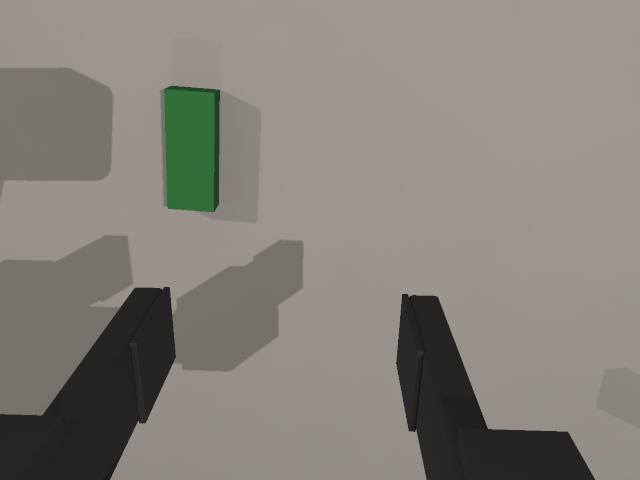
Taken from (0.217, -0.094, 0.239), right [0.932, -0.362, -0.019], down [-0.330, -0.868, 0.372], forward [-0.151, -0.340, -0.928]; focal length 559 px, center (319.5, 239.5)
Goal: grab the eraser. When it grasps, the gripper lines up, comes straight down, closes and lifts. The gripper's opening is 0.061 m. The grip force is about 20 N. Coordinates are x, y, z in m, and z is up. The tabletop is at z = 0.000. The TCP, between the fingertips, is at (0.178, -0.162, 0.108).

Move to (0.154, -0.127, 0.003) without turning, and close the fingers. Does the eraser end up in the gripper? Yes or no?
Yes

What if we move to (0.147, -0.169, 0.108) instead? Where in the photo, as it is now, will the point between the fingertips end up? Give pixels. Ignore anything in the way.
(196, 379)

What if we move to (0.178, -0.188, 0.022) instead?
(324, 271)

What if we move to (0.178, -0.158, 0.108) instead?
(279, 313)

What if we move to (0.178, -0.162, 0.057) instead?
(296, 252)

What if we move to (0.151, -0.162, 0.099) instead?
(204, 338)

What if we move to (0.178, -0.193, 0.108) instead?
(326, 412)

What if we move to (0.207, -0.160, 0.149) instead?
(404, 379)

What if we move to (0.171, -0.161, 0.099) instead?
(264, 312)
